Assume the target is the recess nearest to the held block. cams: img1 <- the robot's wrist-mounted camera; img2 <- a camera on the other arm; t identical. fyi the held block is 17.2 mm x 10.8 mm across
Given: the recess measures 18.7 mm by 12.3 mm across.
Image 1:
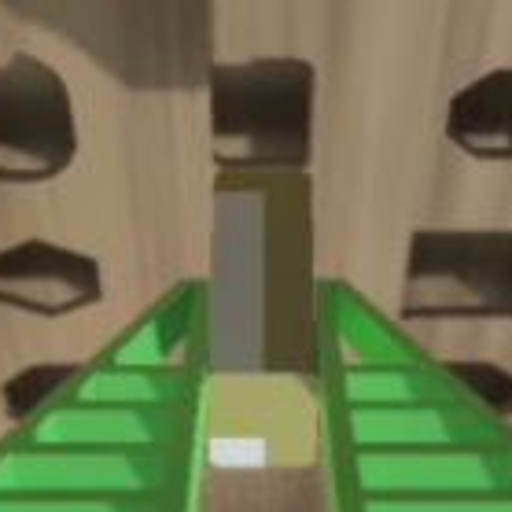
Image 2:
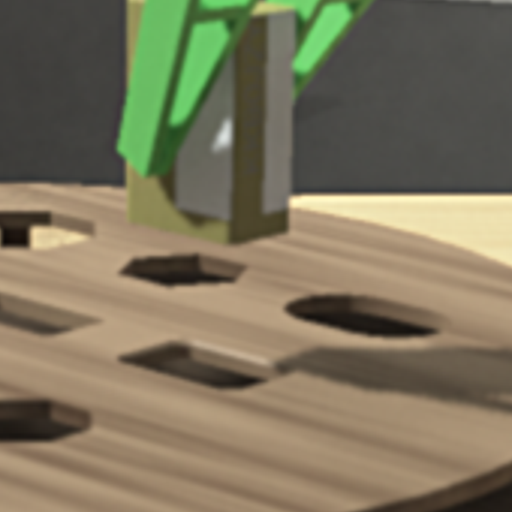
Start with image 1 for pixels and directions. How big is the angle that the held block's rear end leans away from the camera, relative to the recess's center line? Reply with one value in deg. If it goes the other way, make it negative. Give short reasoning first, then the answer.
If it were straight, the held block would be seen about 50° from end-on
It's seen about 50° from end-on
Its rear end leans 50 - 50 = 0°
=> 0
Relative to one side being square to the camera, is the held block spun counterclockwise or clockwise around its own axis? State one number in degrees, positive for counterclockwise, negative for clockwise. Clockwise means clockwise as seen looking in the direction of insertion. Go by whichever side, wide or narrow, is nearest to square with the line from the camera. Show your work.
Across its leading end, its midline runs from (214,222) to (310,222)
Square to the camera, that would run from (214,222) to (310,222)
So it's rolled about 0°
=> 0
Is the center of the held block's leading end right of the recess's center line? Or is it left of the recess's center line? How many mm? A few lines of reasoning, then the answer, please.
Leading end at (262,222), recess at (260,117)
Gap along the axis ≈ 16.8 mm
Pushed straight in, it lands at (261,117)
Its miss has a component of 0.9 px right
Scale that way ≈ 8.19 px/mm
Offset = 0.9 / 8.19 = 0.1 mm
=> 0.1 mm right
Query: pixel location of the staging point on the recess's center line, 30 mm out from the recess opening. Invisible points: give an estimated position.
(262,318)
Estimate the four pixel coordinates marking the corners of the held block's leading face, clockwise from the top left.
(212,170), (312,170), (308,269), (216,269)
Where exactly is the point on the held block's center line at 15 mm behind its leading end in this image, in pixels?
(262,332)
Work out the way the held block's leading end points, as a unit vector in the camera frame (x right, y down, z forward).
[0.00, -0.73, 0.68]
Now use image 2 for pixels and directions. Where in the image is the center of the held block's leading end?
(207,226)
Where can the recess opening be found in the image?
(206,364)
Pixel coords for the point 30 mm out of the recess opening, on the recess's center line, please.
(209,113)
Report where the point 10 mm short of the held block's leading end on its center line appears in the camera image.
(209,141)
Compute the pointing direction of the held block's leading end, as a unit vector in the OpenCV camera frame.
[-0.04, 0.93, 0.38]
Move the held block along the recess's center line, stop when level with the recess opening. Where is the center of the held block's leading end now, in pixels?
(206,364)
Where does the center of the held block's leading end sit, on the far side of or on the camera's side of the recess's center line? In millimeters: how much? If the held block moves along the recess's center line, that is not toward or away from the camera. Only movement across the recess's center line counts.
0.1 mm to the camera's side
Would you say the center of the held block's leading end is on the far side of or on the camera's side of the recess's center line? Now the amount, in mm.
0.1 mm to the camera's side
